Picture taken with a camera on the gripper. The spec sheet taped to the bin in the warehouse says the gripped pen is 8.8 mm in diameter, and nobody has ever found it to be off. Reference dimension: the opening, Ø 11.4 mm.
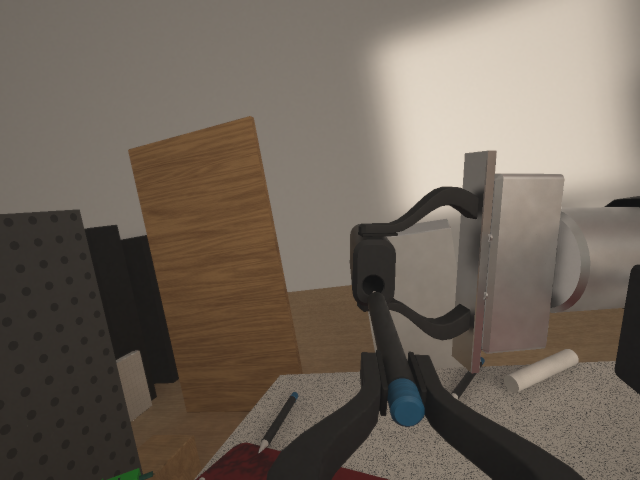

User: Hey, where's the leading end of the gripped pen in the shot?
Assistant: (373, 291)

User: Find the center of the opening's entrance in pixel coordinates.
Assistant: (373, 286)

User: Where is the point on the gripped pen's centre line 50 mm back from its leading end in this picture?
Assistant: (384, 328)

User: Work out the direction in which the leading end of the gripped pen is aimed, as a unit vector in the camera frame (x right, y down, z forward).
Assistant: [0.05, -0.17, 0.98]

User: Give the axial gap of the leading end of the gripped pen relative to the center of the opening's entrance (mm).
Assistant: 0.2 mm

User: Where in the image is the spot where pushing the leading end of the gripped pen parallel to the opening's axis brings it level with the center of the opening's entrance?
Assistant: (373, 291)

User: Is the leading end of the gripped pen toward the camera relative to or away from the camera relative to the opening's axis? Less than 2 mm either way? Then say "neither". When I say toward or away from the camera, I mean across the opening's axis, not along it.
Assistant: away

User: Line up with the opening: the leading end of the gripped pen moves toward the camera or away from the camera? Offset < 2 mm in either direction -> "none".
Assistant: toward

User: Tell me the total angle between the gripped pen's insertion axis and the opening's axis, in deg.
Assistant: 0°
